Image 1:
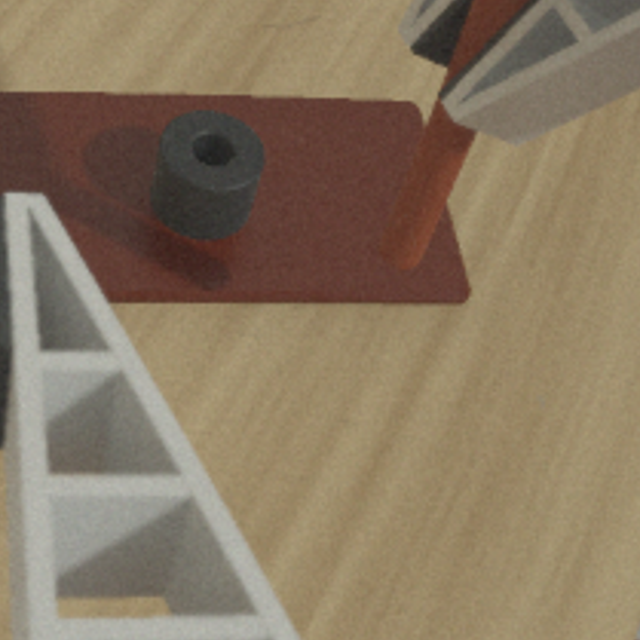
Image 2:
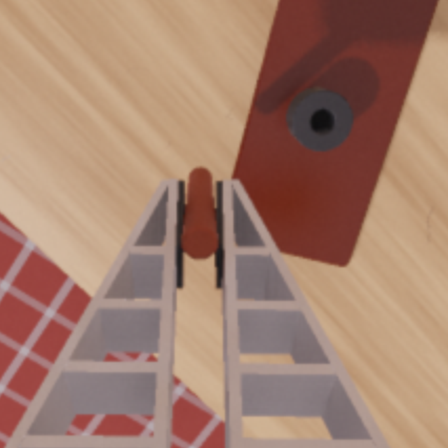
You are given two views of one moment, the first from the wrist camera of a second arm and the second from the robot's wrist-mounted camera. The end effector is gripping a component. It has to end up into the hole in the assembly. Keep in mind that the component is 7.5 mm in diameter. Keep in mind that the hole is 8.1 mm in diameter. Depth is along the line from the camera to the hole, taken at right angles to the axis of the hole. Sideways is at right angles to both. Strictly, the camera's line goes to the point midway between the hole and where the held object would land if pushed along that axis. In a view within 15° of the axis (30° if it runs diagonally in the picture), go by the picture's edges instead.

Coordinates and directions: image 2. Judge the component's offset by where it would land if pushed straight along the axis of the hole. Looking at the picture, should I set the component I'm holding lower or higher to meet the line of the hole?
higher

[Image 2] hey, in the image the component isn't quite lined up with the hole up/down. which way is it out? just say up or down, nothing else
down

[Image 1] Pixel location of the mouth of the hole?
(212, 148)

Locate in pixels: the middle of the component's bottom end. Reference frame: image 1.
(398, 253)

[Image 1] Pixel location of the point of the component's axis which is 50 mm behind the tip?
(489, 35)

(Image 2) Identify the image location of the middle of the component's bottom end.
(200, 178)

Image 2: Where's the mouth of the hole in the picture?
(322, 121)

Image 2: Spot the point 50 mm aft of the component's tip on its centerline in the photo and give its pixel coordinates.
(199, 222)

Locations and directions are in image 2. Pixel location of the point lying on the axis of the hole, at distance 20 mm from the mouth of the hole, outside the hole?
(336, 129)

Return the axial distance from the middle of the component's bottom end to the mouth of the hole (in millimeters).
14.6 mm

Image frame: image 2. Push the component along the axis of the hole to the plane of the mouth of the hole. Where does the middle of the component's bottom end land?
(200, 169)

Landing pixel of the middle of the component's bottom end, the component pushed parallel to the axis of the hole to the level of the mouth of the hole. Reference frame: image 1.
(376, 304)

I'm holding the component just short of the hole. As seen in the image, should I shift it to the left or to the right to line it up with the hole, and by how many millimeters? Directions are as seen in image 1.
To the left, 36.7 mm

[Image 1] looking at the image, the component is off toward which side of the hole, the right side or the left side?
the right side
